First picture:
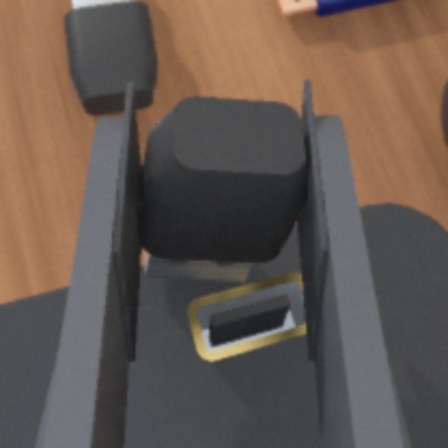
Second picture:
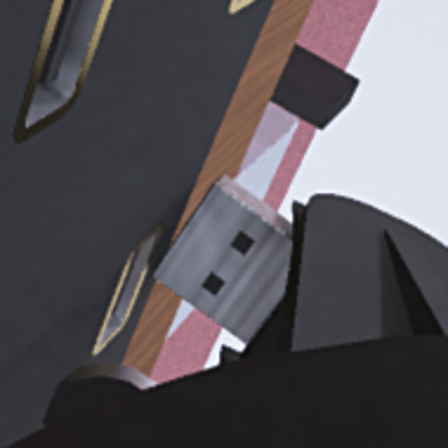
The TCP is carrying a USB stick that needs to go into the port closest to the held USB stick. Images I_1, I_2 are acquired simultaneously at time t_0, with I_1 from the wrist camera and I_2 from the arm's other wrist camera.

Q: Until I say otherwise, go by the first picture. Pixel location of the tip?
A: (195, 262)
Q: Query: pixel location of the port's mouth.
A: (253, 315)
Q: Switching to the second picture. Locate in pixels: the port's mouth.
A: (127, 289)
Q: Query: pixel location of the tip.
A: (187, 224)
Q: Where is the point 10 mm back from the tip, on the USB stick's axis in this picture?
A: (267, 282)
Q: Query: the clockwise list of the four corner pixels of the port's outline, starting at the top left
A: (134, 252), (159, 229), (122, 322), (97, 347)
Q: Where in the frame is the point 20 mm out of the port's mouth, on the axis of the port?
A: (302, 397)
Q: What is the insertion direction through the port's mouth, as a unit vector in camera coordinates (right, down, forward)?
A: [-0.85, -0.52, 0.09]
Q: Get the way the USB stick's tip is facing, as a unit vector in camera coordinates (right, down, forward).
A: [-0.81, -0.59, -0.04]
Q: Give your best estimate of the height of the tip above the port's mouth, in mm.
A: 1.0 mm
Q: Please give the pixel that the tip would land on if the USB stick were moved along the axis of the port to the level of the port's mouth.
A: (178, 219)
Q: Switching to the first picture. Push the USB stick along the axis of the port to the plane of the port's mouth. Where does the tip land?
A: (195, 265)
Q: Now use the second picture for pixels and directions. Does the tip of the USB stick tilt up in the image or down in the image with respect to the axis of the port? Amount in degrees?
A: Up, 4.6°
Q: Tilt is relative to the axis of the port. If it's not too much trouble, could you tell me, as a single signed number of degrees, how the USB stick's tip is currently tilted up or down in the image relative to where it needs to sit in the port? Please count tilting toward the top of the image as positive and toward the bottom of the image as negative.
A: +4.6°
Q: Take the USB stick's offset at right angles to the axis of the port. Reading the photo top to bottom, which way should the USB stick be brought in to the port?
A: Toward the bottom
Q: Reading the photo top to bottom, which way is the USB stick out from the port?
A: Toward the top
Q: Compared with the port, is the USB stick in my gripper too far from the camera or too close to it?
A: It's too far from the camera.
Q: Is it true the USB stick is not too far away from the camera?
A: No
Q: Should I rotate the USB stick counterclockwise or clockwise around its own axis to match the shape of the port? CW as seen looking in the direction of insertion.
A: Counterclockwise
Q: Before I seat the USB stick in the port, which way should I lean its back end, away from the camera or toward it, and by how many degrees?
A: Toward the camera, by 7.5 degrees.
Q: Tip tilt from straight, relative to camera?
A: 7.5° toward the camera.
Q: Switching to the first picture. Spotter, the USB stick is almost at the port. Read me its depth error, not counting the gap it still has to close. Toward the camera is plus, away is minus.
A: -5.0 mm
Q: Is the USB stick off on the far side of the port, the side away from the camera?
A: Yes
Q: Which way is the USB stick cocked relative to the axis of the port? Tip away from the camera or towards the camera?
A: Towards
